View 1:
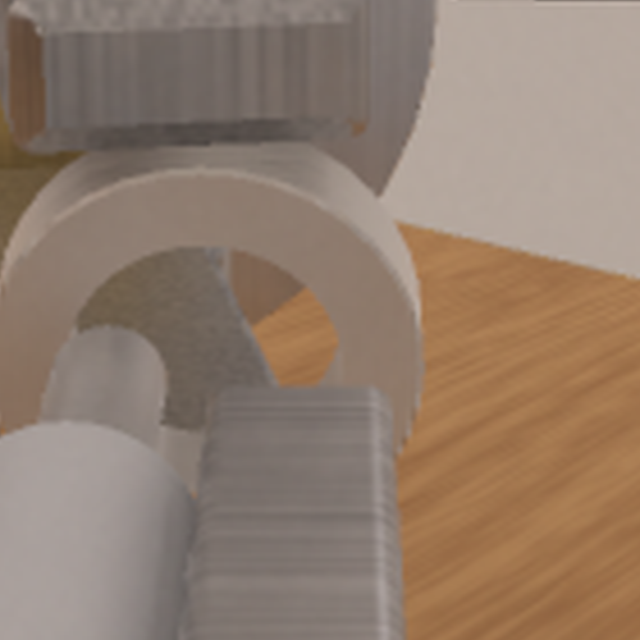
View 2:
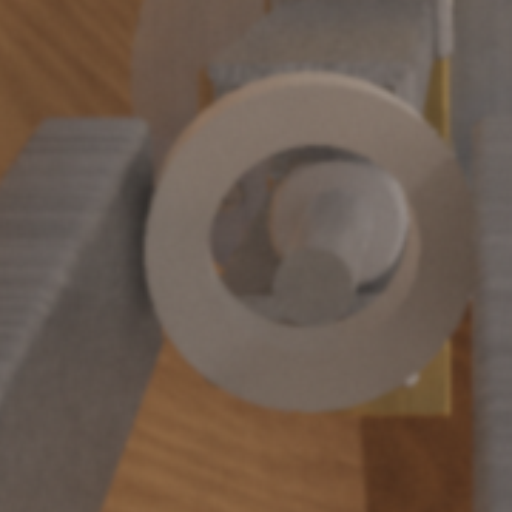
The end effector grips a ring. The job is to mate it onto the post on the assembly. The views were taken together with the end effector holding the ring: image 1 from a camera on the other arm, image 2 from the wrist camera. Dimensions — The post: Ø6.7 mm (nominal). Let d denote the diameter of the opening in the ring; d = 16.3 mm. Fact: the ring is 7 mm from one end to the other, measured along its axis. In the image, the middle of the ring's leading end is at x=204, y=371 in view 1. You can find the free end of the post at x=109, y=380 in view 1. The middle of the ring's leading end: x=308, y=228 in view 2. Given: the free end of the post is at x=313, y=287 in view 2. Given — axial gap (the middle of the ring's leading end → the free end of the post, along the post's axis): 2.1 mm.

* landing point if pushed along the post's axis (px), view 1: x=202, y=383
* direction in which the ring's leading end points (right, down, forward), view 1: [0.00, 0.44, -0.90]
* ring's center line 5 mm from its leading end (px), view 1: x=207, y=332
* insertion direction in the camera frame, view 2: [0.01, -0.10, 1.00]
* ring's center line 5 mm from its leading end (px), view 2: x=312, y=242
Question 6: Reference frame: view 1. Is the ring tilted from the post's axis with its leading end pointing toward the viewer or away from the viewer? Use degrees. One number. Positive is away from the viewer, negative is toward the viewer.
9
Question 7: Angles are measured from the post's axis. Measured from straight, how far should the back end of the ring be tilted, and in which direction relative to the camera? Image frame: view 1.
9°, away from the camera
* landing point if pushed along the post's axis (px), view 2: x=310, y=223
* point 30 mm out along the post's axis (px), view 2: x=272, y=403
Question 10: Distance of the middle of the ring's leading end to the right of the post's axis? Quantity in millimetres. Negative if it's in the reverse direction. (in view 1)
5.3
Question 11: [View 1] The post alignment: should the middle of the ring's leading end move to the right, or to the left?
left
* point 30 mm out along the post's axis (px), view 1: x=142, y=236
